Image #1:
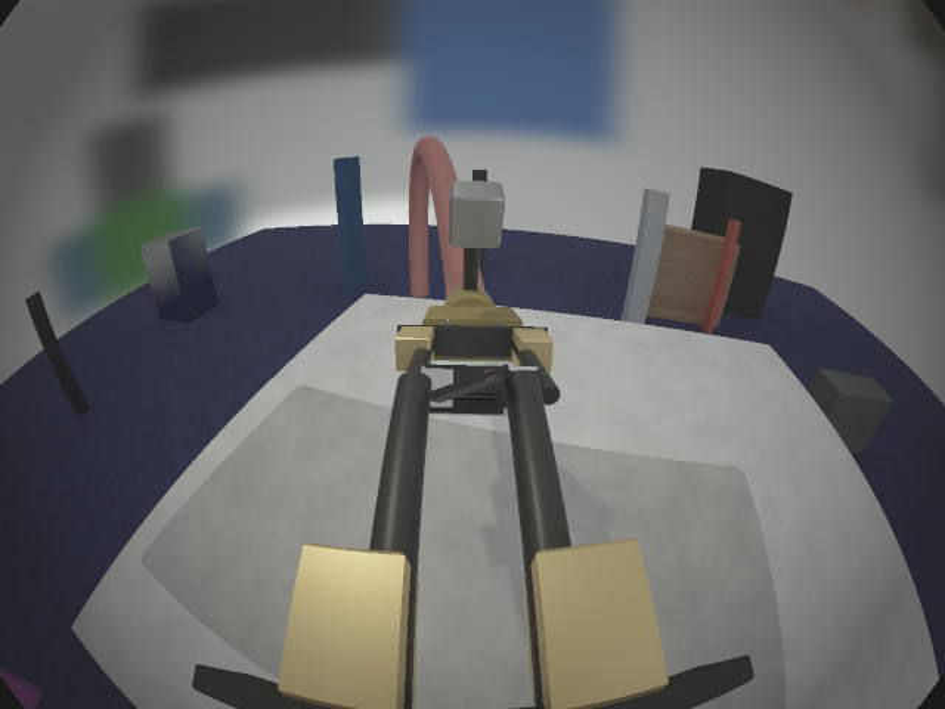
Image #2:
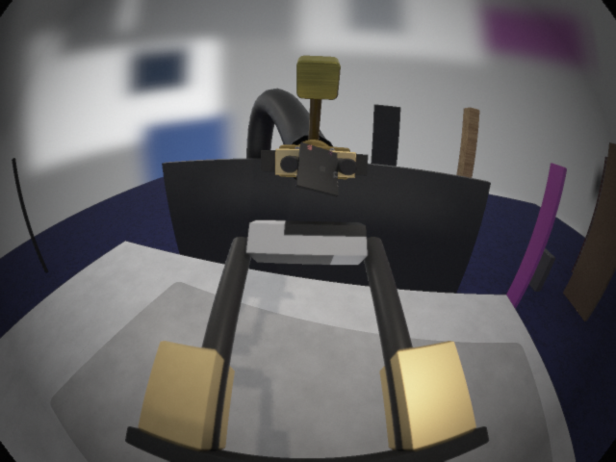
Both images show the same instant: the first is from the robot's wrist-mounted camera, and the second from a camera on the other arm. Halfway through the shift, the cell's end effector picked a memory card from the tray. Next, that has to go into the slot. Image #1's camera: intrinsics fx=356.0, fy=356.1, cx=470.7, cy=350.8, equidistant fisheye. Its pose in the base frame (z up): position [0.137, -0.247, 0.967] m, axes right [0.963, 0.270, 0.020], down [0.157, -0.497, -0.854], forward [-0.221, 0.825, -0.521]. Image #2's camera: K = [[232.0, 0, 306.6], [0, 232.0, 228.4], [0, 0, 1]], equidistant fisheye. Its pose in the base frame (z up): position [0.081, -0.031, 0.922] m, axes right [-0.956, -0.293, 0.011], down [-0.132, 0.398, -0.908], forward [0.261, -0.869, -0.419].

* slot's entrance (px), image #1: (470, 397)
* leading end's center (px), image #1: (470, 389)
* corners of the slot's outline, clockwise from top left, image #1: (441, 392), (499, 394), (499, 401), (441, 399)
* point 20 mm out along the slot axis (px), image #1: (470, 390)
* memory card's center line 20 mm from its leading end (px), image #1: (468, 385)
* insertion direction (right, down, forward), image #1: [-0.01, 0.25, 0.97]
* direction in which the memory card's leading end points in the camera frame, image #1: [0.02, 0.17, 0.99]
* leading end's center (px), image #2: (317, 191)
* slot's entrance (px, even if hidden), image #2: (316, 230)
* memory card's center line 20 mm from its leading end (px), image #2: (318, 163)
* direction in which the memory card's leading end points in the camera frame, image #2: [-0.06, 0.91, -0.41]
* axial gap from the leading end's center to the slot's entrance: 22.0 mm
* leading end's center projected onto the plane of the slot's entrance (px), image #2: (316, 230)
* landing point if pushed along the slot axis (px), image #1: (469, 396)
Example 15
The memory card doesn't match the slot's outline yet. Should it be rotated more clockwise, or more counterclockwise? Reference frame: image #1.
It should be rotated more clockwise.
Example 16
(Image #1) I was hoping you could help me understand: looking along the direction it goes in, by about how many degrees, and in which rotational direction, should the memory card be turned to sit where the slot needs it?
21.0° clockwise
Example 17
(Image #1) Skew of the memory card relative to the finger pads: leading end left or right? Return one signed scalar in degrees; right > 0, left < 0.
1.6
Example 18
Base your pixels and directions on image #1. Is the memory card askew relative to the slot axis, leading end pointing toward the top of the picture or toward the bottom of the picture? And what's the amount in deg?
4.5° up
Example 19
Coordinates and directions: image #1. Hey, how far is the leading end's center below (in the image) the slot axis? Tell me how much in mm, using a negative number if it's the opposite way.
-0.1
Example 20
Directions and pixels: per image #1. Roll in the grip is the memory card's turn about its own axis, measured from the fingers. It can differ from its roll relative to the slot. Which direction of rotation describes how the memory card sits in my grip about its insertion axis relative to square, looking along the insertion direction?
Counterclockwise
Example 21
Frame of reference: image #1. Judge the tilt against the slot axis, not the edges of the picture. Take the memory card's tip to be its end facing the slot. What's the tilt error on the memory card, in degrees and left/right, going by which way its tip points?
1.5° right
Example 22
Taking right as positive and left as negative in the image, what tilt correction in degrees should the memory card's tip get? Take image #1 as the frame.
-1.5°
